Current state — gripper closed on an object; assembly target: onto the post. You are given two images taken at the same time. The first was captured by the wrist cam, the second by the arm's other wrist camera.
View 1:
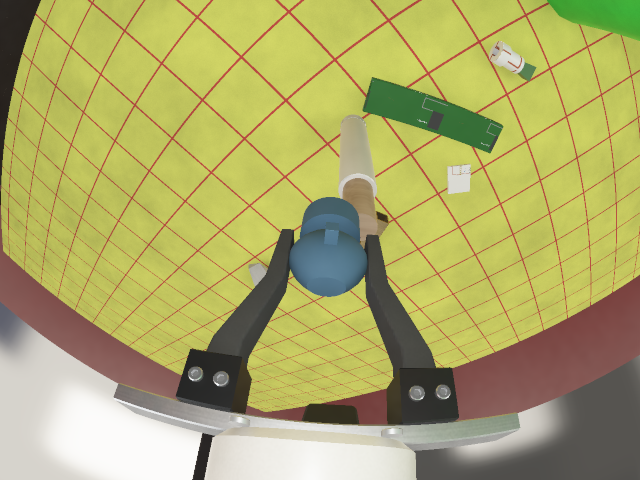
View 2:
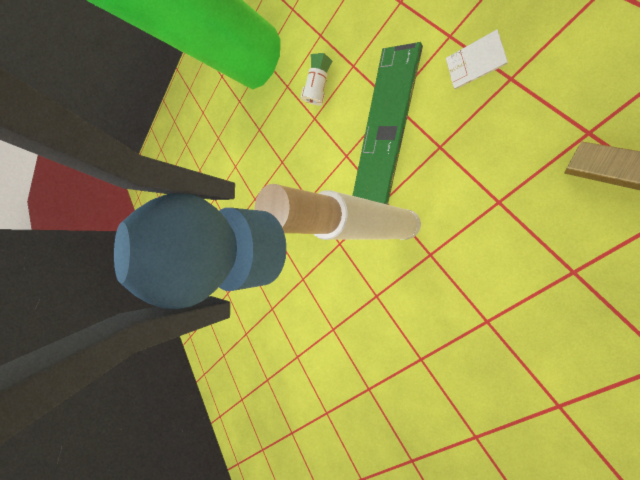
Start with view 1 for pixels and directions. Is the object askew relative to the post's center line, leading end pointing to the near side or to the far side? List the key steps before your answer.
If it were straight, the object would be seen about 38° from end-on
It's seen about 36° from end-on
Its rear end leans 38 - 36 = 2° to the near side, so its leading end points to the far side
So: far side
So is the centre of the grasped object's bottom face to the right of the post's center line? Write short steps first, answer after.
Leading end at (331, 220), post at (359, 227)
Gap along the axis ≈ 0.6 mm
Pushed straight on, it lands at (331, 219)
Its miss has a component of 28.7 px left
Scale that way ≈ 2.05 px/mm
Offset = 28.7 / 2.05 = 14.0 mm
So: no
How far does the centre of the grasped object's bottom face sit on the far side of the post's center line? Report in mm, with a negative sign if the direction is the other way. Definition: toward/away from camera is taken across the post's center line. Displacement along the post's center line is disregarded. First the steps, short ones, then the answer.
View 1: leading end at (331, 220), post at (359, 227)
View 2: leading end at (260, 247), post at (270, 208)
Let g be the gap along the axis, d the offset away from view 1's camera, and s the offset to the right in view 1
s ≈ -14.0 mm
In view 1 it looks -4.2 mm out along the axis: 0.63 g + 0.77 d + 0.06 s = -4.2
In view 2 it looks 2.2 mm out along the axis: 0.72 g - 0.68 d + 0.12 s = 2.2
Solving: g = 0.7 mm, d = -4.9 mm
So: -4.9
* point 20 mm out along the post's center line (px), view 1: (361, 256)
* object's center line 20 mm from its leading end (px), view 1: (329, 247)
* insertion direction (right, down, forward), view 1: [0.07, -0.67, 0.74]
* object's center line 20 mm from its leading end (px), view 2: (209, 249)
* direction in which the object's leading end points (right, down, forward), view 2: [0.62, 0.01, 0.79]
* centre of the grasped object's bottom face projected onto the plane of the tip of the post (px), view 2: (262, 247)
